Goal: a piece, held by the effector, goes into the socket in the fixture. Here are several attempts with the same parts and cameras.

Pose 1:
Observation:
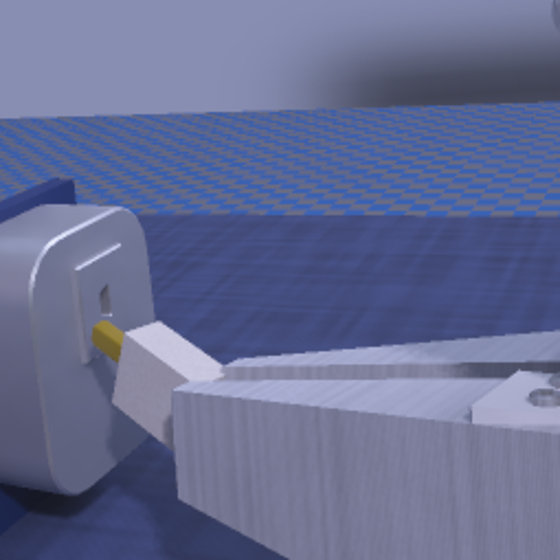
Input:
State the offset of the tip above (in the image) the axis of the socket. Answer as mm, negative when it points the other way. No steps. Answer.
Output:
-5.7
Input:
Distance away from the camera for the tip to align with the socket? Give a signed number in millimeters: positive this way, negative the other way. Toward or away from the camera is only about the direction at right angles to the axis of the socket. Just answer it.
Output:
10.3
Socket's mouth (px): (105, 302)
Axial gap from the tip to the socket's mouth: 5.4 mm

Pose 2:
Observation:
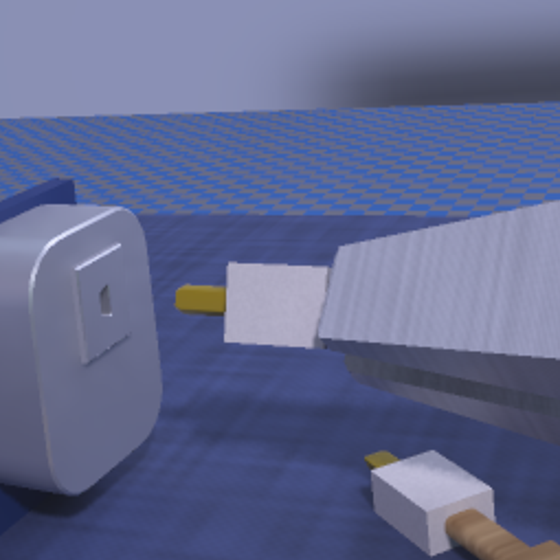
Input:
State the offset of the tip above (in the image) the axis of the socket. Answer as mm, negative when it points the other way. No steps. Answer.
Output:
1.7
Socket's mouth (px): (105, 302)
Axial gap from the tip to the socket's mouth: 16.5 mm

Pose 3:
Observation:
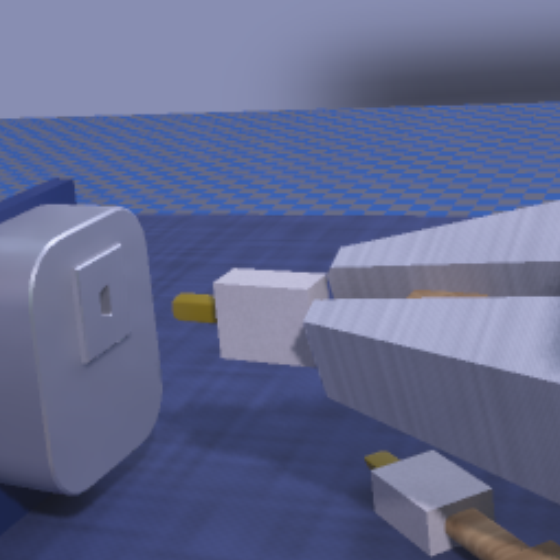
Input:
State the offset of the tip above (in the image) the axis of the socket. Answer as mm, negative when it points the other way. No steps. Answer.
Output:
-0.1
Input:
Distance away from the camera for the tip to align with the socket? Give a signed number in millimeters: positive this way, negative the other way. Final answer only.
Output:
-0.1
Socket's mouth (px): (105, 302)
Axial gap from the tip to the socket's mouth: 16.0 mm
